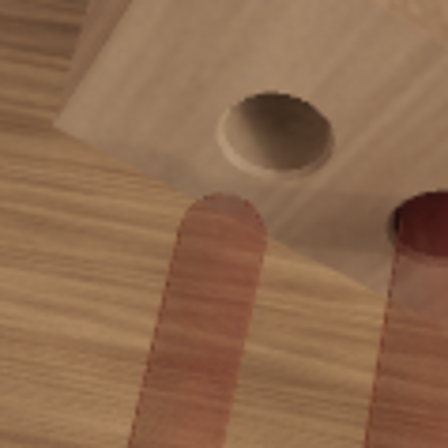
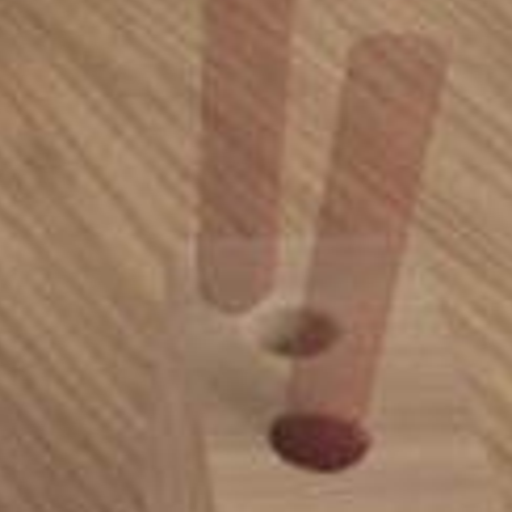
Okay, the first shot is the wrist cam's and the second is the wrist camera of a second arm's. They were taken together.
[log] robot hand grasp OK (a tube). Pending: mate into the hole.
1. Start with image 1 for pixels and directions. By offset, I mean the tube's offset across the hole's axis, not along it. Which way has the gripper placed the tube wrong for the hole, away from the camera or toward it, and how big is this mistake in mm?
Away from the camera, 6.1 mm.

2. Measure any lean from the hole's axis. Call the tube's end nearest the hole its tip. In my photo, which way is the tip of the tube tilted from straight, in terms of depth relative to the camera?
Toward the camera

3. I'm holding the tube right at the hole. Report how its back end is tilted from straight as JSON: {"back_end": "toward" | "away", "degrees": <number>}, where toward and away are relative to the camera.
{"back_end": "away", "degrees": 6}

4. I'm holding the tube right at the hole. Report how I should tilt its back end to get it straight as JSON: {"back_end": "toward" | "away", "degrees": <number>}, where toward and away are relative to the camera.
{"back_end": "toward", "degrees": 6}

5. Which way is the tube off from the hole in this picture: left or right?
left

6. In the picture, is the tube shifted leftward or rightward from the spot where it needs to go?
It's shifted leftward.

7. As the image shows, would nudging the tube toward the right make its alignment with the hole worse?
No
